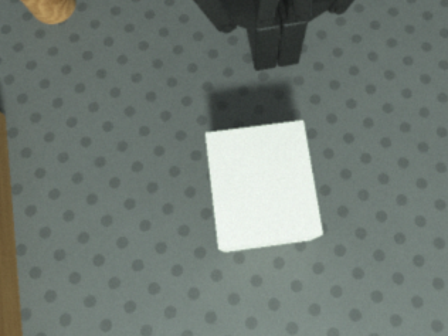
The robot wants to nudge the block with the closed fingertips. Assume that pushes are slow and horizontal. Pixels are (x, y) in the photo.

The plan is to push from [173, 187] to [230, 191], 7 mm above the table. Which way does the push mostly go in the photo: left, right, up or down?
right

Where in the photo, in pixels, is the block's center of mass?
[261, 190]

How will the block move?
It slides along with almost no turn.
